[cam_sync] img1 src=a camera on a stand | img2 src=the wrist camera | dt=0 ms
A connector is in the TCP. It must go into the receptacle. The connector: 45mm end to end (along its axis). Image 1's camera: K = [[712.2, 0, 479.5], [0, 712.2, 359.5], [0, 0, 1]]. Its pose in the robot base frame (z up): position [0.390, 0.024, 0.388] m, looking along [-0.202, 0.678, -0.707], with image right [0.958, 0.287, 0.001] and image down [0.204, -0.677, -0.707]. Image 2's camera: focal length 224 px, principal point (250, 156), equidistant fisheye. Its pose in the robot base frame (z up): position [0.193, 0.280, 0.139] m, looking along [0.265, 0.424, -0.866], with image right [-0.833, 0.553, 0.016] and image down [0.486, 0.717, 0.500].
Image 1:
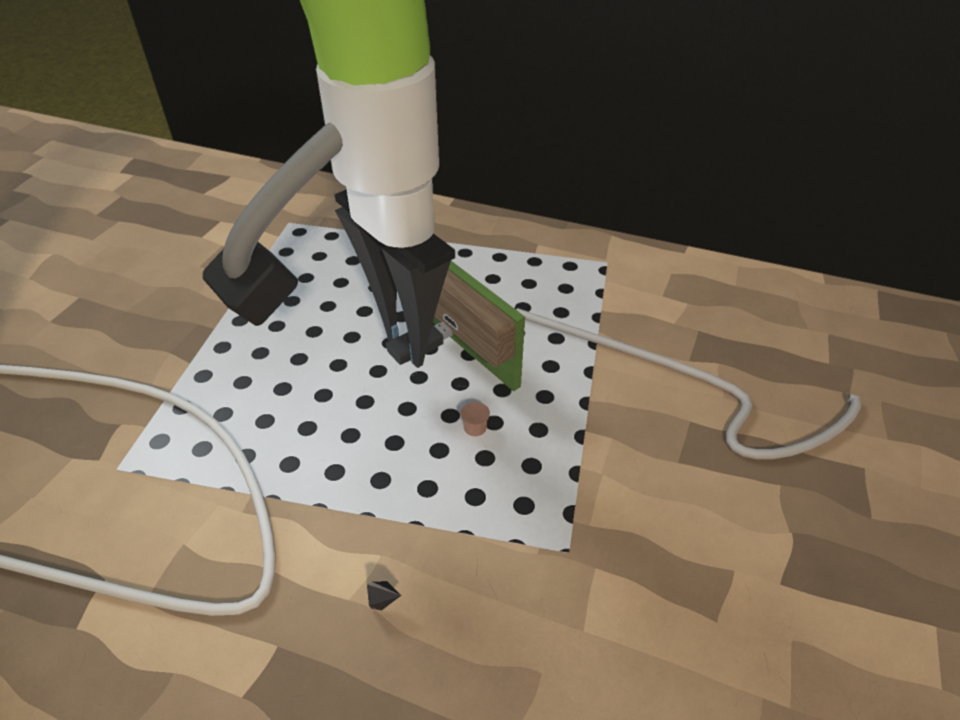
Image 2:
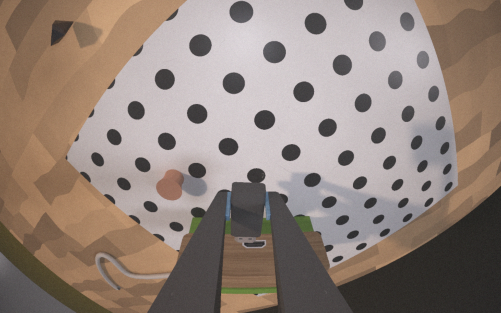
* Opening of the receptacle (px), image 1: (450, 321)
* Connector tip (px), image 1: (447, 327)
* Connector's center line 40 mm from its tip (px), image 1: (399, 350)
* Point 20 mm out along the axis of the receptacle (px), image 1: (428, 333)
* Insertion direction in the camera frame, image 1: [0.77, -0.45, 0.45]
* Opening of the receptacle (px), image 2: (254, 244)
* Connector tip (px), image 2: (245, 240)
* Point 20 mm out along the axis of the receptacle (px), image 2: (254, 225)
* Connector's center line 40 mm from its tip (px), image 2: (248, 194)
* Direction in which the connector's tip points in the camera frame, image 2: [-0.06, 0.87, 0.50]
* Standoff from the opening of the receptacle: 7.9 mm
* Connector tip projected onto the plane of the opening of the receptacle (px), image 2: (245, 247)
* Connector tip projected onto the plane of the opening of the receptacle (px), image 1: (455, 323)

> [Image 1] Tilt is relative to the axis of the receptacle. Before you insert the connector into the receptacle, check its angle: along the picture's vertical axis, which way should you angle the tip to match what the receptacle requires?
Up

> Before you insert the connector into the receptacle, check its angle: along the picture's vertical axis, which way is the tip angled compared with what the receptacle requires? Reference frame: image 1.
Down

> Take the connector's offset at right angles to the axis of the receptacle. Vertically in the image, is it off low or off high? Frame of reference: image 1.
Low

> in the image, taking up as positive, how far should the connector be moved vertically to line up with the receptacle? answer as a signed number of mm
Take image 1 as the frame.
+2.9 mm

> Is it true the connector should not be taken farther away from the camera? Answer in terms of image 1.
No

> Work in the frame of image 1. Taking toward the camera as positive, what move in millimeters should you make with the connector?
-6.1 mm

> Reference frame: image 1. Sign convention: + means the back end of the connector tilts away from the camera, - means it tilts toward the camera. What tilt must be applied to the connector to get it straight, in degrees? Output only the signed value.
-2.3

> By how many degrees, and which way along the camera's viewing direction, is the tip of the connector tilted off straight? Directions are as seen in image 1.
2.3° toward the camera

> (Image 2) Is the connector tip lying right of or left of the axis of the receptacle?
Left

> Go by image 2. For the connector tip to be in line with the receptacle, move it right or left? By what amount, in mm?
Right, 6.2 mm
